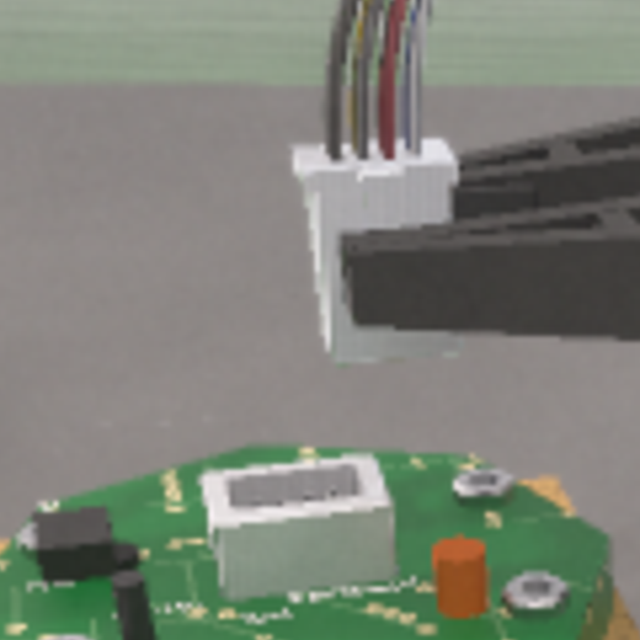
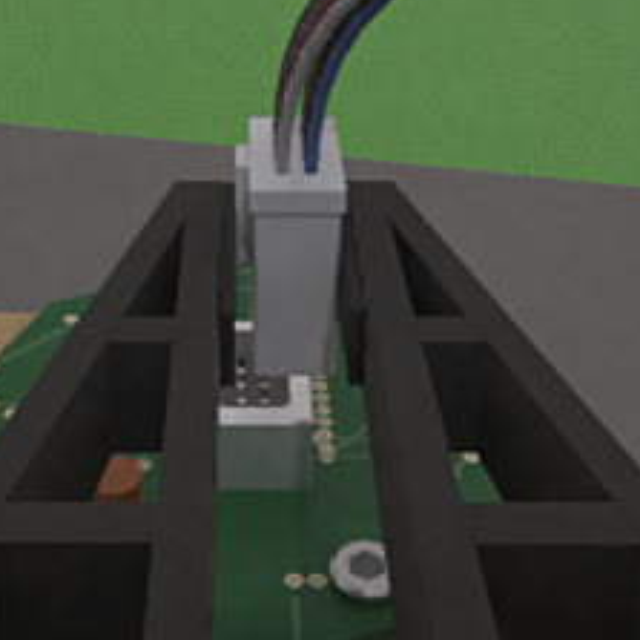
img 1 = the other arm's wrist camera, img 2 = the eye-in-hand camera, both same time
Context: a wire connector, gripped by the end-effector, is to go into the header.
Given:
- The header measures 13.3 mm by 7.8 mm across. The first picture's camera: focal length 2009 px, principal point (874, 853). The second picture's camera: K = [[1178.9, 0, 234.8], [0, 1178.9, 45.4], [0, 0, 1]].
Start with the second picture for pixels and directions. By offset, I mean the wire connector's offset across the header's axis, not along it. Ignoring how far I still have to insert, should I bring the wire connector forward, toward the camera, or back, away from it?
I should bring it back.
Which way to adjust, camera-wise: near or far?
Far.
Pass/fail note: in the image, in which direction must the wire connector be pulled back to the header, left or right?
Left
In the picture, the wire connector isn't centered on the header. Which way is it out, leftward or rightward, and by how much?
Rightward, 4 mm
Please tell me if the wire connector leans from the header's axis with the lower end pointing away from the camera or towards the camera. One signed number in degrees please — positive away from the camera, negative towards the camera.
0
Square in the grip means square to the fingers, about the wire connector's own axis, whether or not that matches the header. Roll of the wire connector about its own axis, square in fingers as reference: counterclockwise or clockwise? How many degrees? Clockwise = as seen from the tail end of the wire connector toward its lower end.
0 degrees
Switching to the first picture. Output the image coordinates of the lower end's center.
(394, 346)
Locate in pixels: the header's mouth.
(294, 486)
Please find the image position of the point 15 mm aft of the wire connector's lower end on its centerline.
(378, 198)
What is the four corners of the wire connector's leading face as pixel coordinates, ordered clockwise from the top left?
(323, 338), (450, 327), (464, 353), (334, 366)
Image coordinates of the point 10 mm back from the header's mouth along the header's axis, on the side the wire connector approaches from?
(282, 394)
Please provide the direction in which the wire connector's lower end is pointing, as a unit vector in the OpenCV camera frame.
[-0.04, 0.81, 0.59]
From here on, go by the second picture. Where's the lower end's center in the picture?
(291, 334)
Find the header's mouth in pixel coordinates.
(252, 366)
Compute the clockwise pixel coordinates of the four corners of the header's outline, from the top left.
(217, 330), (286, 330), (291, 407), (215, 406)
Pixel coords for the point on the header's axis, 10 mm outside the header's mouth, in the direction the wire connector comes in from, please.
(253, 287)
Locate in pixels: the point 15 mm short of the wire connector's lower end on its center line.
(293, 194)
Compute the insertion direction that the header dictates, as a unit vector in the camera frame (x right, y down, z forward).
[0.00, 0.93, 0.36]
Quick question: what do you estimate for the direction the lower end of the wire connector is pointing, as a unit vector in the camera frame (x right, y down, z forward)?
[0.00, 0.93, 0.36]
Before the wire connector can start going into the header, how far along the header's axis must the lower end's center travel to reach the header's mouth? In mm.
12 mm
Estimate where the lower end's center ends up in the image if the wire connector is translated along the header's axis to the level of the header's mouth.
(289, 441)
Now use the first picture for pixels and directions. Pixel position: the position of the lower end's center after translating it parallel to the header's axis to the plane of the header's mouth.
(405, 459)
